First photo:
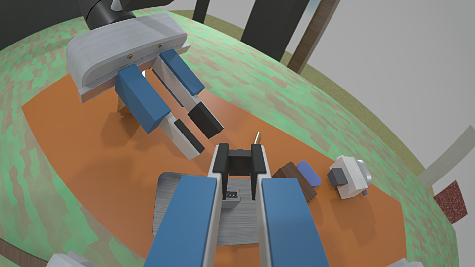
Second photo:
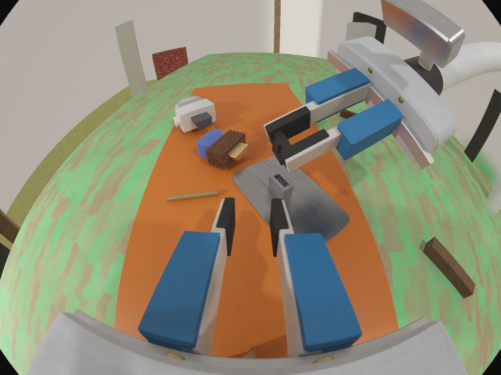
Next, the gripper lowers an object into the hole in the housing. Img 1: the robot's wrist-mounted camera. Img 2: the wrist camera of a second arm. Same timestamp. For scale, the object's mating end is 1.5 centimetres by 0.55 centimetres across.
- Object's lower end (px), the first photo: (239, 173)
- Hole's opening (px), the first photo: (228, 194)
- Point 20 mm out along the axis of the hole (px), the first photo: (235, 184)
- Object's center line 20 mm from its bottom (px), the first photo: (239, 153)
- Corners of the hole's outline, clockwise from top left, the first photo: (219, 190), (237, 191), (237, 197), (220, 197)
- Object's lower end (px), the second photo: (279, 156)
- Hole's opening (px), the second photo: (281, 180)
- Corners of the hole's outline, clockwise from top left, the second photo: (273, 176), (278, 173), (289, 184), (284, 187)
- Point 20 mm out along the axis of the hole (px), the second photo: (284, 163)
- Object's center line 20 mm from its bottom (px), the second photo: (283, 140)
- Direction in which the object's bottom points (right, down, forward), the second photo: [0.02, 0.36, 0.93]
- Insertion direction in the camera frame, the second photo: [0.02, 0.65, 0.76]
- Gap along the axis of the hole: 28.9 mm
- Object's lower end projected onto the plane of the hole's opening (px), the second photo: (276, 182)
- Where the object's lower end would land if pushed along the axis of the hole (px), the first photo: (228, 188)

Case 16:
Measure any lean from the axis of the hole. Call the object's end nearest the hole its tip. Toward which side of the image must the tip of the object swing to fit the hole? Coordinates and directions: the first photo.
Left

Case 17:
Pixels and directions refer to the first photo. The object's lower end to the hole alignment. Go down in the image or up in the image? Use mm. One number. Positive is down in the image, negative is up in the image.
5.3

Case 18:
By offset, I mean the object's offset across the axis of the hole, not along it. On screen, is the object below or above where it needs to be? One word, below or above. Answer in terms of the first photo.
above

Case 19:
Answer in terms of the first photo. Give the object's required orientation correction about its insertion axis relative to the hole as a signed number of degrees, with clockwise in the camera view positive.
-9°

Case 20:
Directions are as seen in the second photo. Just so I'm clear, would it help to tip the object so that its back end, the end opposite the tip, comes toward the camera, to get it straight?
No

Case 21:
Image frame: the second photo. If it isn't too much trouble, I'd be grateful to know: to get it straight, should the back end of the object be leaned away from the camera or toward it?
Away
